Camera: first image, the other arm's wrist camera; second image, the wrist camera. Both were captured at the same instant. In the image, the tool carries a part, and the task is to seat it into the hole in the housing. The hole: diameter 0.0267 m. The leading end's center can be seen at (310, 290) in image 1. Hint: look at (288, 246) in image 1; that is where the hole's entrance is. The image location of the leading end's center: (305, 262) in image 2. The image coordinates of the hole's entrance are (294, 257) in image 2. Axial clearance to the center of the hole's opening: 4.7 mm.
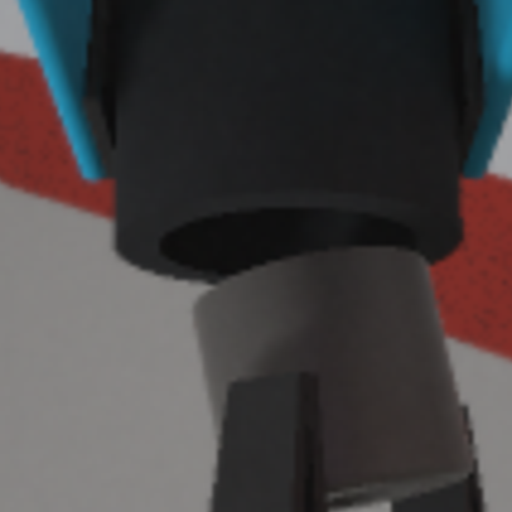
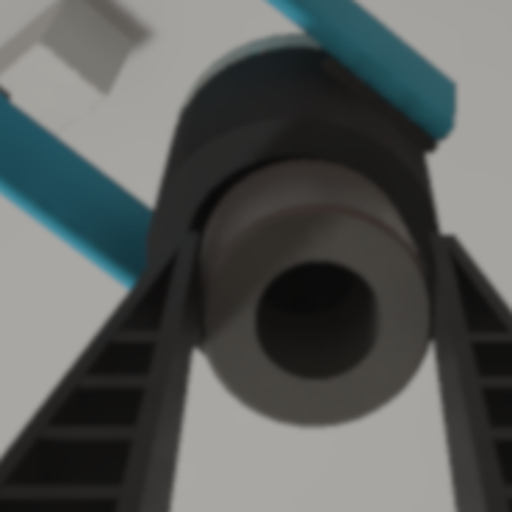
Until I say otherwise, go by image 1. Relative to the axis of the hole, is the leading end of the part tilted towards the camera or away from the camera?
Away
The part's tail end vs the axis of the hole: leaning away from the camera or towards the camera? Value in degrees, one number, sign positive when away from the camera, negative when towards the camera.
-3
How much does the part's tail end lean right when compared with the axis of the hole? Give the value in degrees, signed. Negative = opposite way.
10
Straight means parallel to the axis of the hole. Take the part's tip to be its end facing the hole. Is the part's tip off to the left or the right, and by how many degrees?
The left, 10°
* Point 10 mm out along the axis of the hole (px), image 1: (290, 341)
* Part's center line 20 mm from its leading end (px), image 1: (350, 481)
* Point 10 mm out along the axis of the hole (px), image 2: (293, 295)
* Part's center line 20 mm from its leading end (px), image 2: (316, 315)
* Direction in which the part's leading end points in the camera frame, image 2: [-0.08, -0.28, 0.96]
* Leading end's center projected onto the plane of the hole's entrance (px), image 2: (305, 244)
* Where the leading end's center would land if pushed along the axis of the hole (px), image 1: (309, 246)
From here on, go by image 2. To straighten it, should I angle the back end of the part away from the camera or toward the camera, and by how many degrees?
Away from the camera, 10 degrees
